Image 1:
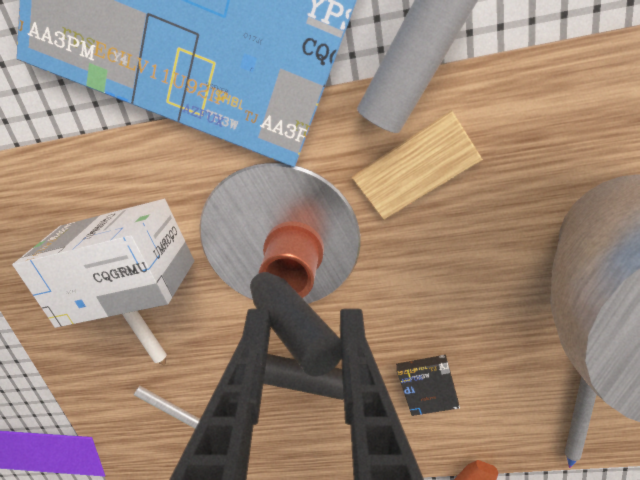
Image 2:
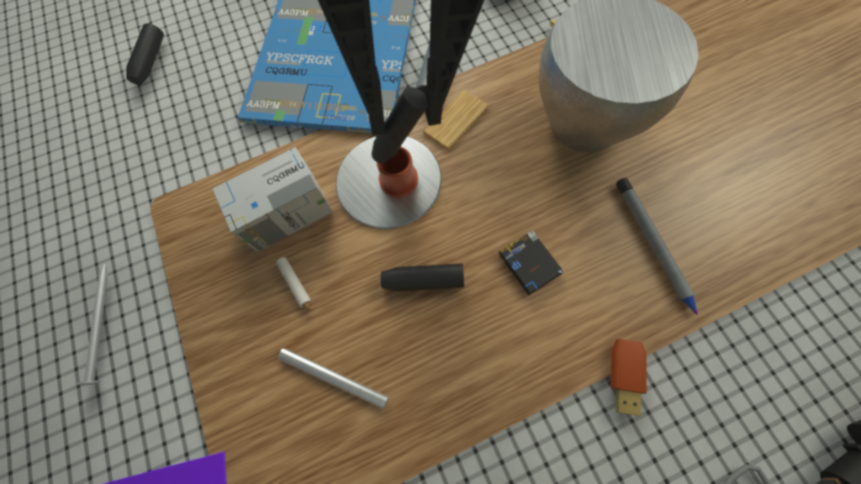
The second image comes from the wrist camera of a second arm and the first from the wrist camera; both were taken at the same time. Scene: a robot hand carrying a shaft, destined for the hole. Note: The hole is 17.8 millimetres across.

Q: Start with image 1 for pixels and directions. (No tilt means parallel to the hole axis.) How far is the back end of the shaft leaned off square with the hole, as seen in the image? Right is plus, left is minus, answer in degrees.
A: 31°
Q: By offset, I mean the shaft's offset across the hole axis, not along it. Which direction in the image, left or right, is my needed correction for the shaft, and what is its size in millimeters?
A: Right, 8.4 mm
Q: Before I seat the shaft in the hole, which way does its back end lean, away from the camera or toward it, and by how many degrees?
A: Toward the camera, by 14 degrees.
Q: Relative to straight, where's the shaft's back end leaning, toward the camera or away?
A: It's leaning toward the camera.
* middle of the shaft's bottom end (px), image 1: (262, 283)
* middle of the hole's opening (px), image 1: (285, 278)
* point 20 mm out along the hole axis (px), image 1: (278, 308)
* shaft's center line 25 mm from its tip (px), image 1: (289, 315)
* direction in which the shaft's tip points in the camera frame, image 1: [-0.47, -0.38, 0.79]
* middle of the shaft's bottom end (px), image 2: (378, 156)
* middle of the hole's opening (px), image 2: (394, 160)
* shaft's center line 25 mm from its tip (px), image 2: (396, 129)
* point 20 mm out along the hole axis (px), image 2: (389, 142)
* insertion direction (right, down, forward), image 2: [0.05, 0.35, 0.94]
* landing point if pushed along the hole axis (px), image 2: (380, 162)
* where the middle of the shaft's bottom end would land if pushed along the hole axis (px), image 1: (265, 275)
